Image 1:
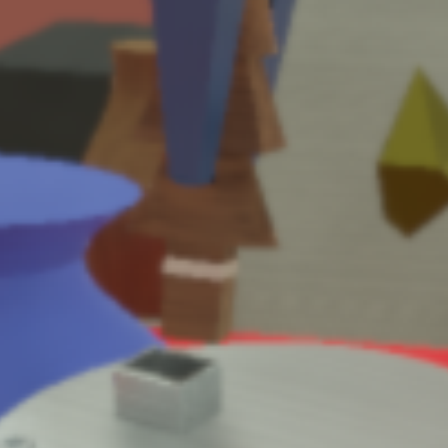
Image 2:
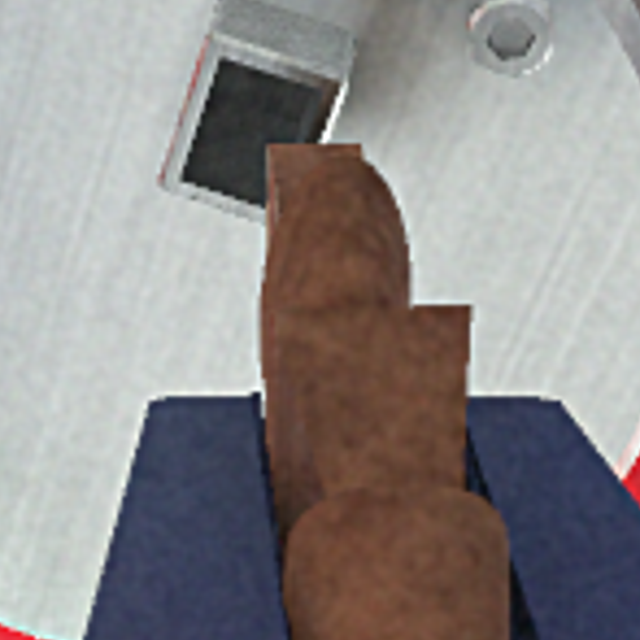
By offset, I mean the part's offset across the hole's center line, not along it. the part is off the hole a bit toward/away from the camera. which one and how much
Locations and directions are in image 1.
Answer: away, 3 mm
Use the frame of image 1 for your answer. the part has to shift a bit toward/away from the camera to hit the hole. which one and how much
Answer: toward, 3 mm
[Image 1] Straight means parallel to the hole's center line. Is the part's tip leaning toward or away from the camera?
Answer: It's leaning toward the camera.
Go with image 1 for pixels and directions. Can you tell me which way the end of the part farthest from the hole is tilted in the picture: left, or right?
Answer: Right
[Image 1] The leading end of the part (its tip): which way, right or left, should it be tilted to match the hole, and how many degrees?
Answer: Right, 7°
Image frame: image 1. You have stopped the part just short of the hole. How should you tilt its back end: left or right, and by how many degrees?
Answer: Left, 7°
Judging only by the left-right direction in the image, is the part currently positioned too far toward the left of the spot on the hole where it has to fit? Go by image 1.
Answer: No
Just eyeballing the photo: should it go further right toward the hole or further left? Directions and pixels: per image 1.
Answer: It should go further left.
